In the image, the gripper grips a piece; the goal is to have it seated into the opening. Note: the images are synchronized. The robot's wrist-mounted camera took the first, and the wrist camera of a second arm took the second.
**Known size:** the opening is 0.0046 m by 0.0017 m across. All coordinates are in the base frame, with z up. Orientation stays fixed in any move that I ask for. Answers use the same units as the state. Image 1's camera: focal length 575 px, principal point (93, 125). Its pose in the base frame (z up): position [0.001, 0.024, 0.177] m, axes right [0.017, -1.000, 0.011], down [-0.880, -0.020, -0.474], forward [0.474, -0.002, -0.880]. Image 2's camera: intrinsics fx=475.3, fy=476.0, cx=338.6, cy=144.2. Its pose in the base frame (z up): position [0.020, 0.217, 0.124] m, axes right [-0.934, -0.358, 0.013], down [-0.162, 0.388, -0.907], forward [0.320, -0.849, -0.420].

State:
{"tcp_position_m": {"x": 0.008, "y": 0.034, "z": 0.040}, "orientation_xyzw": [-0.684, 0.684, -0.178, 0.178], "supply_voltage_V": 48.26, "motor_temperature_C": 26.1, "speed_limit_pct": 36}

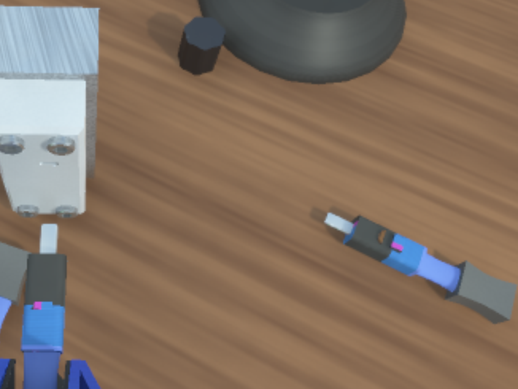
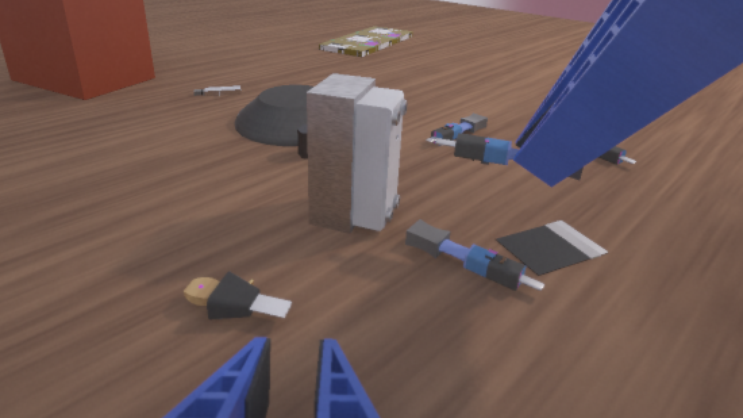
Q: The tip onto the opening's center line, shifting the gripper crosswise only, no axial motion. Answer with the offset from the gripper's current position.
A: {"x": 0.000, "y": 0.001, "z": -0.001}
